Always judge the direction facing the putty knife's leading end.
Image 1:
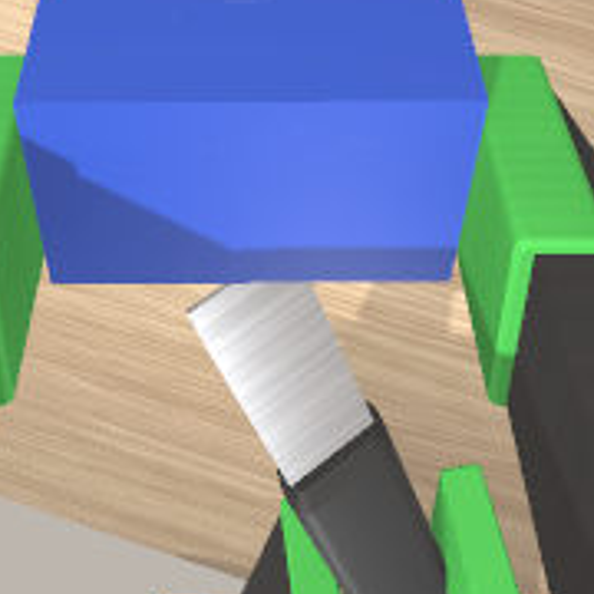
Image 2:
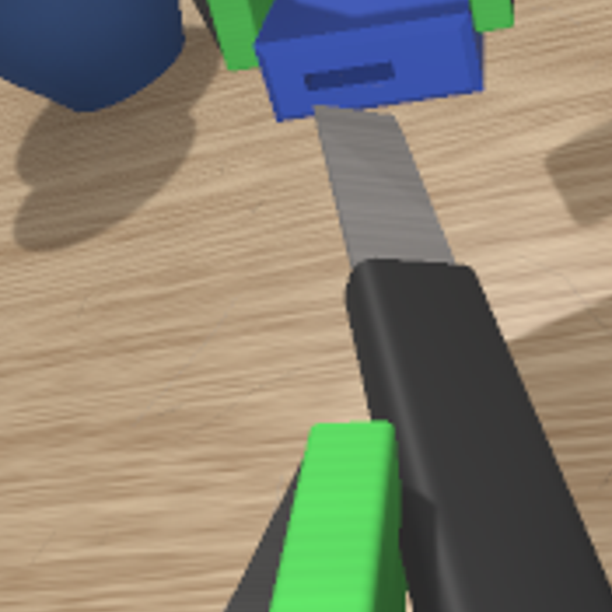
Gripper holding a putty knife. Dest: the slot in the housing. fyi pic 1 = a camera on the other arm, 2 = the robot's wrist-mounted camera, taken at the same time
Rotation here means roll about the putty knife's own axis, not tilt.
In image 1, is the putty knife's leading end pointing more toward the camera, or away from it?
Toward
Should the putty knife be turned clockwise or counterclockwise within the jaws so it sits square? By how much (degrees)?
Clockwise, 18°
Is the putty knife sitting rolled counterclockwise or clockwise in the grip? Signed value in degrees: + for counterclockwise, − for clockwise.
18
